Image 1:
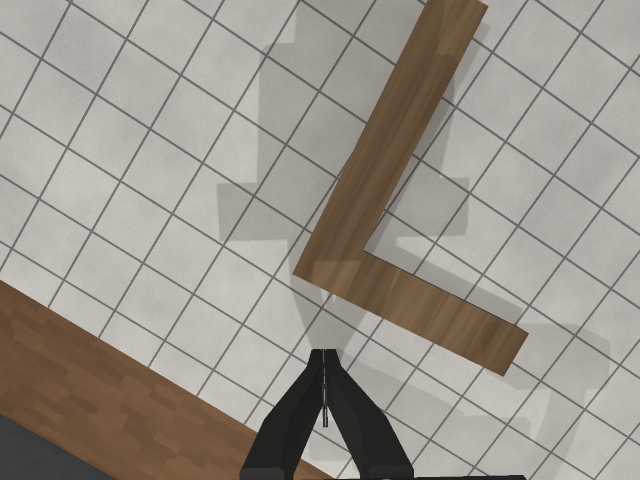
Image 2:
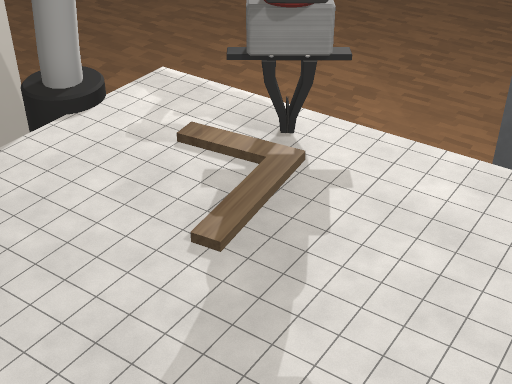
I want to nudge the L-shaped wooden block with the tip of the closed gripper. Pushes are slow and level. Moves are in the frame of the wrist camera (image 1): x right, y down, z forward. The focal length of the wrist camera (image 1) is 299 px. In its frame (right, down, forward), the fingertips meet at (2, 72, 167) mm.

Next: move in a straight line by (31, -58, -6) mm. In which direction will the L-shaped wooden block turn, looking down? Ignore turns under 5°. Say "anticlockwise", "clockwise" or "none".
none

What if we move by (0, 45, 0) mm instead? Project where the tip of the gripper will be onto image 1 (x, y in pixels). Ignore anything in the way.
(324, 447)
